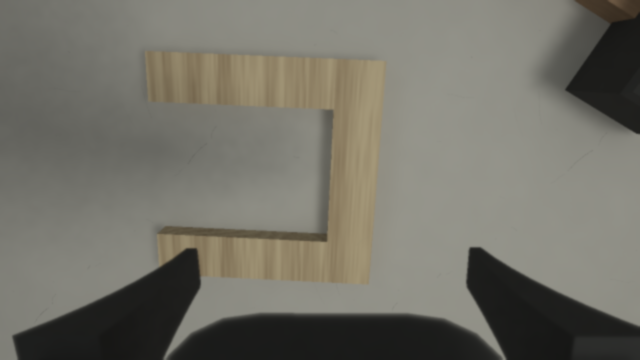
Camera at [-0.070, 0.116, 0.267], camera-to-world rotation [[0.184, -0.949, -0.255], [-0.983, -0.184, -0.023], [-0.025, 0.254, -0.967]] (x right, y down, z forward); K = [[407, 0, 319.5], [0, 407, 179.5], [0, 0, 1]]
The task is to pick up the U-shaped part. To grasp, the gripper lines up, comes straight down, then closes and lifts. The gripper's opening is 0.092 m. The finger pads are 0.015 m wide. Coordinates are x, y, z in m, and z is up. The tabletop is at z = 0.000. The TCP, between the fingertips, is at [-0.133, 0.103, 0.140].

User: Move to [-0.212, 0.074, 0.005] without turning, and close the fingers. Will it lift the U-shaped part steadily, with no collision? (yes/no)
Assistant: no
